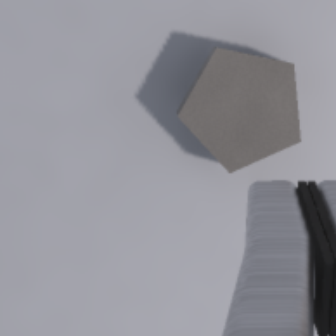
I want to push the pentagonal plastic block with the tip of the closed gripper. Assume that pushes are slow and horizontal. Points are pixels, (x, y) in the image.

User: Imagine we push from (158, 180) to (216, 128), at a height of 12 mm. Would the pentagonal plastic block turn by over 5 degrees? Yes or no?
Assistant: No
